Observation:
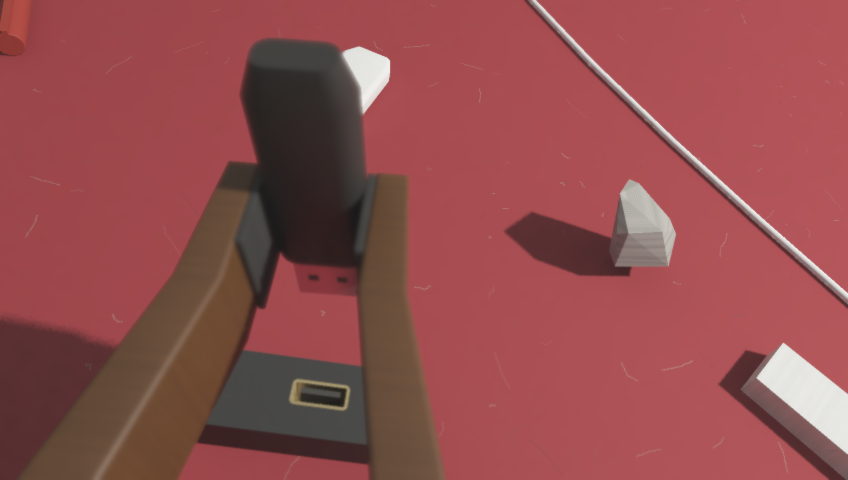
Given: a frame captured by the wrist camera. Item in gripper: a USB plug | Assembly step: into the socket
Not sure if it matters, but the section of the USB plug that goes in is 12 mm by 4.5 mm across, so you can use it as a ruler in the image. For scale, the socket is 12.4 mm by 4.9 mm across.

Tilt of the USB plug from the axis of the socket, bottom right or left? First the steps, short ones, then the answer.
Bottom at [332, 285]
50 mm back along its center line: [298, 77]
If it were straight, that would be at [344, 83]
The difference has a component of 46.2 px left
At about 7.79 px/mm, that's 46.2 / 7.79 = 5.9 mm
Its rear end leans asin(5.9 / 50) = 7° that way, so its bottom points right
Answer: right
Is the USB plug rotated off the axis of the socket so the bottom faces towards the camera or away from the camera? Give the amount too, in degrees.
towards, 1 deg
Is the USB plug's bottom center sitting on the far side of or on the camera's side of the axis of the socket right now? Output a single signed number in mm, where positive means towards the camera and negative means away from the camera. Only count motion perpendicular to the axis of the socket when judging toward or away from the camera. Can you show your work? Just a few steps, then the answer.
Bottom at [332, 285], socket at [320, 394]
Gap along the axis ≈ 41.8 mm
Pushed straight in, it lands at [327, 375]
Its miss has a component of 19.2 px away from the camera
Scale that way ≈ 3.89 px/mm
Offset = 19.2 / 3.89 = 4.9 mm
Answer: -4.9
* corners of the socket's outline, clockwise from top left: [296, 381], [347, 388], [344, 407], [292, 400]
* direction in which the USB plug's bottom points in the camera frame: [-0.03, 0.60, 0.80]
